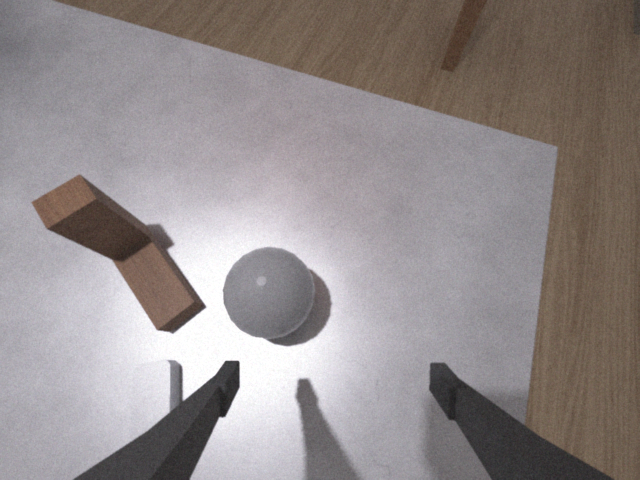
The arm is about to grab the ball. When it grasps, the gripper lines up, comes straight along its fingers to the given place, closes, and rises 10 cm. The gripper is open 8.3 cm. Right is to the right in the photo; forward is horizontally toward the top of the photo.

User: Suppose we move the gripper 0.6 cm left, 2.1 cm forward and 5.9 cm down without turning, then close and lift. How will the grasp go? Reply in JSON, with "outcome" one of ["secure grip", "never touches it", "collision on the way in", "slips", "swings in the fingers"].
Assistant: {"outcome": "collision on the way in"}

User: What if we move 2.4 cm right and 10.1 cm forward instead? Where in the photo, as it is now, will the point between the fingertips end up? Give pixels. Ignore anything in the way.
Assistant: [373, 180]

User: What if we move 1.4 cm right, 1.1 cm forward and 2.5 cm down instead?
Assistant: [358, 348]

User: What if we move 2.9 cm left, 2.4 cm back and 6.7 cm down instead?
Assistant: [283, 411]

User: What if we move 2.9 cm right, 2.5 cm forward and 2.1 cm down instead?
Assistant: [386, 322]

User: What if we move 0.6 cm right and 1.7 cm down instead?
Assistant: [344, 373]

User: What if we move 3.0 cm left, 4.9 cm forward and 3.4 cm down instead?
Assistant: [281, 283]

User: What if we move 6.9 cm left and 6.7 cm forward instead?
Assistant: [200, 235]
